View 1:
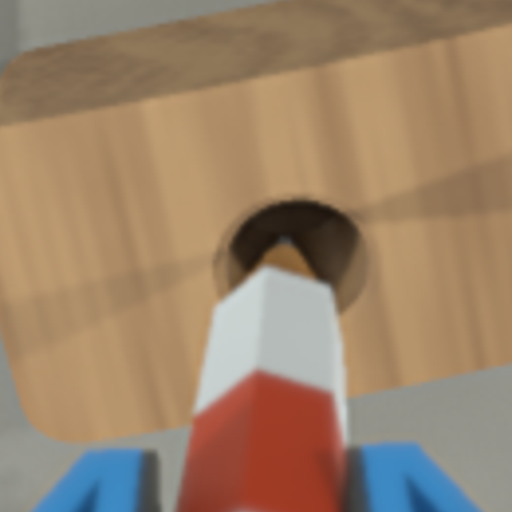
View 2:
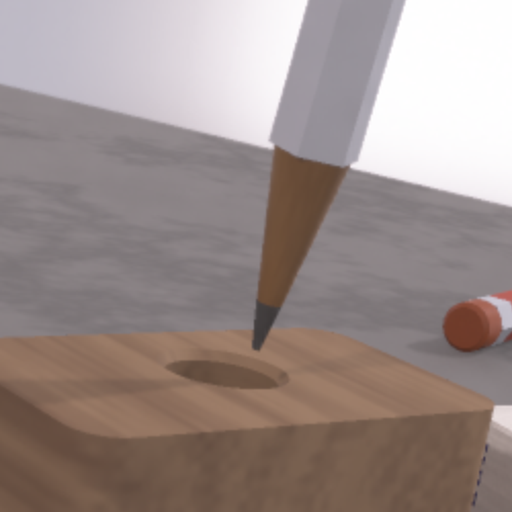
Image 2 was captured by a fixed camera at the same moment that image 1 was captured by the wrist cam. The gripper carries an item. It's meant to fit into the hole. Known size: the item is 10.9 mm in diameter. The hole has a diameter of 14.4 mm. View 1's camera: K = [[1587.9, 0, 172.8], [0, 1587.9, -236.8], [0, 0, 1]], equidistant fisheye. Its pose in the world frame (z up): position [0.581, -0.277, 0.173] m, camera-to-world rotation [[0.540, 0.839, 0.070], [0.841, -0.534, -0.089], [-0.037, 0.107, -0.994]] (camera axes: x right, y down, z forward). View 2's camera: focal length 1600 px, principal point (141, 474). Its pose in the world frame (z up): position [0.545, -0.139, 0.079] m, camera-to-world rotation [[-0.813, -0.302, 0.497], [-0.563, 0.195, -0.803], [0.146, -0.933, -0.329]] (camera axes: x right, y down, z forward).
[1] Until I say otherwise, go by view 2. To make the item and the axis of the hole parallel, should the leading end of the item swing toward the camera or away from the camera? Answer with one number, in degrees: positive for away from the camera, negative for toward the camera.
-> -5
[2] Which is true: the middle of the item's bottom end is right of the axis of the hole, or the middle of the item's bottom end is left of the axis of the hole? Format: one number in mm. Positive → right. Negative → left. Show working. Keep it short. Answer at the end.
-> Leading end at (255, 348), hole at (222, 368)
Gap along the axis ≈ 4.0 mm
Pushed straight in, it lands at (250, 380)
Its miss has a component of 29.1 px right
Scale that way ≈ 8.1 px/mm
Offset = 29.1 / 8.1 = 3.6 mm
Answer: 3.6
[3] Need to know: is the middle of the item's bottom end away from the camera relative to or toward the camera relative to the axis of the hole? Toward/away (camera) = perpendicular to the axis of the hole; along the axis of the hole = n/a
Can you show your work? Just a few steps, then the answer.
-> View 2: leading end at (255, 348), hole at (222, 368)
View 1: leading end at (284, 242), hole at (297, 270)
Let g be the gap along the axis, d the offset away from view 2's camera, and s the offset to the right in view 2
s ≈ 3.6 mm
In view 2 it looks 3.0 mm out along the axis: 0.97 g + 0.26 d = 3.0
In view 1 it looks -2.8 mm out along the axis: 0.41 g + 0.75 d - 0.51 s = -2.8
Solving: g = 4.0 mm, d = -3.5 mm
Answer: toward
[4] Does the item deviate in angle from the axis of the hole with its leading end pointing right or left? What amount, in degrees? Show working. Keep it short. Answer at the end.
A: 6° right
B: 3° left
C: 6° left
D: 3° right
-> Leading end at (255, 348)
30 mm back along its center line: (325, 108)
If it were straight, that would be at (299, 100)
The difference has a component of 26.5 px right
At about 8.73 px/mm, that's 26.5 / 8.73 = 3.0 mm
Its rear end leans asin(3.0 / 30) = 6° that way, so its leading end points left
Answer: C
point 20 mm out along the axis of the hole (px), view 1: (306, 362)
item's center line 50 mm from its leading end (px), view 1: (270, 451)
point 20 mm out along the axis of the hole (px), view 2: (249, 209)
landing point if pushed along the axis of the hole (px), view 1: (283, 227)
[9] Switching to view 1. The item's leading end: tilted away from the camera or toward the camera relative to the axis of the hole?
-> away
